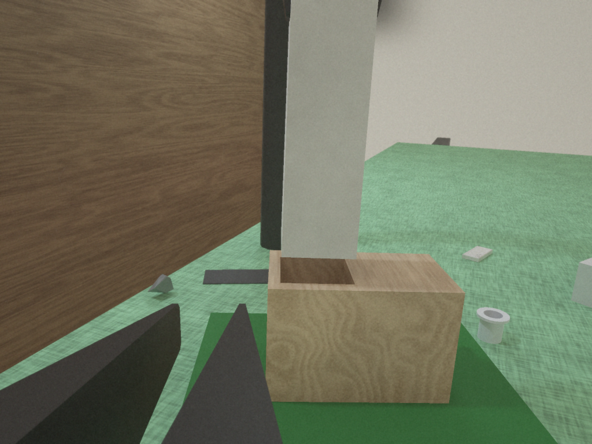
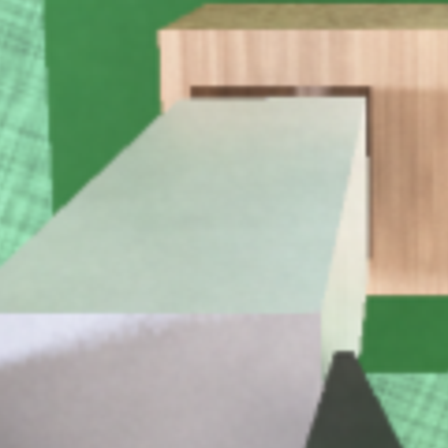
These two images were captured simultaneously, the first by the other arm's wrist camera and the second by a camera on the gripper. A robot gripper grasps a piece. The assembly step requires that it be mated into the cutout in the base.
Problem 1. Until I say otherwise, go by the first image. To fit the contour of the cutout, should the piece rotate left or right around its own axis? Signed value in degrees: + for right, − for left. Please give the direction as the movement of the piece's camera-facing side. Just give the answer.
0
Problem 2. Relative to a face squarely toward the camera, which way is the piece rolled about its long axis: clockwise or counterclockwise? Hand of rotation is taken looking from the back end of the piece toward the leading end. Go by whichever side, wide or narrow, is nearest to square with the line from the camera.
Counterclockwise
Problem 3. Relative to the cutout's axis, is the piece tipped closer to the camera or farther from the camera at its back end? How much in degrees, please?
0°
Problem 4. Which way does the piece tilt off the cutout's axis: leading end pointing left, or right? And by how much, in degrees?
0°
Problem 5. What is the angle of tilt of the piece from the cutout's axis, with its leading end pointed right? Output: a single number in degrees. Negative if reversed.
0
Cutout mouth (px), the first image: [315, 269]
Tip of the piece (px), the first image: [316, 246]
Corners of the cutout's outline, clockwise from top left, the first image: [280, 257], [344, 258], [355, 284], [280, 282]
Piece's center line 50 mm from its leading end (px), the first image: [321, 151]
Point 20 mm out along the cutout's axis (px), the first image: [316, 234]
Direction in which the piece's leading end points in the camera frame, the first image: [-0.04, 0.96, 0.27]
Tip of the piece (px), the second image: [274, 189]
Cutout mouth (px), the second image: [282, 174]
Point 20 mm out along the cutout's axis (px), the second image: [271, 196]
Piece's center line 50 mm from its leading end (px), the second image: [243, 260]
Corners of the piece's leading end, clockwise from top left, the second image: [179, 98], [366, 97], [367, 277], [185, 278]
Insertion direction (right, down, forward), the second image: [0.00, -0.17, 0.99]
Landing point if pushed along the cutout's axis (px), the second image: [281, 174]
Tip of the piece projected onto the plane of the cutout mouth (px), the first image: [314, 269]
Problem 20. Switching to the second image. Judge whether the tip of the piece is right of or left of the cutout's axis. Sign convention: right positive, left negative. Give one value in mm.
0
